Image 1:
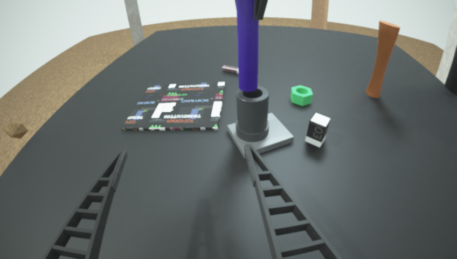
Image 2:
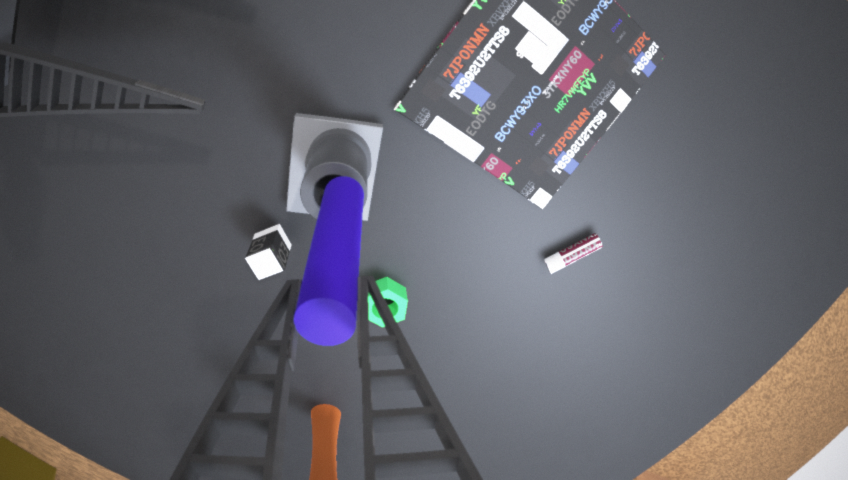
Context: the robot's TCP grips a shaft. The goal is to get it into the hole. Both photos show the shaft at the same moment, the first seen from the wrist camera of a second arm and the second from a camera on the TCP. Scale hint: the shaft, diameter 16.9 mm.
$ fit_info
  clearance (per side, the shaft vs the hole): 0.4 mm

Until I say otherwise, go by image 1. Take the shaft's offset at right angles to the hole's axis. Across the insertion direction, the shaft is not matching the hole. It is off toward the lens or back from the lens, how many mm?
Back from the lens, 3 mm.
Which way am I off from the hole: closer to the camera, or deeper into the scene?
Deeper into the scene.
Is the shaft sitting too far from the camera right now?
Yes
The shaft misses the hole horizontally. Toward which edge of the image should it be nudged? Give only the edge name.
right
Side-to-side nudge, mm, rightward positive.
4 mm
